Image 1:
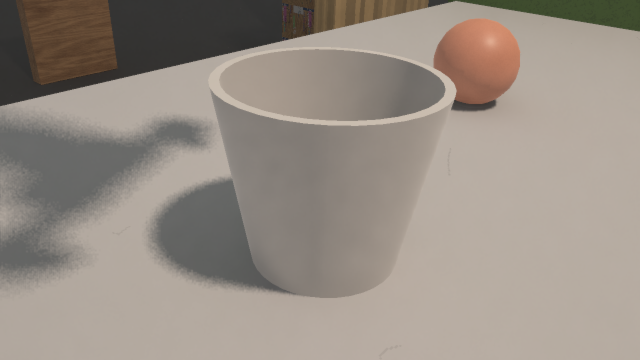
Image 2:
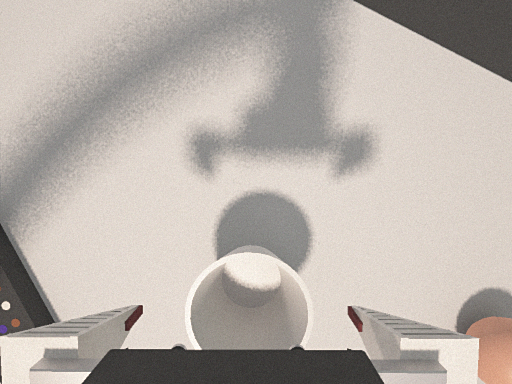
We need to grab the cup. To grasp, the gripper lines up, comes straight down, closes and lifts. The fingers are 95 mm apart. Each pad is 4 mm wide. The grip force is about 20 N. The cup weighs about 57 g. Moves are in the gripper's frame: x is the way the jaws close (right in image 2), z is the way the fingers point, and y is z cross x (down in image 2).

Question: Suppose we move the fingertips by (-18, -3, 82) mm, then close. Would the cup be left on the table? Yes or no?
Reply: Yes

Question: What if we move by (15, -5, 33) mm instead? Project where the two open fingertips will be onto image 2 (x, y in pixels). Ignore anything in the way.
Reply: (190, 275) and (355, 275)

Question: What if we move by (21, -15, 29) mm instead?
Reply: (200, 258) and (370, 259)
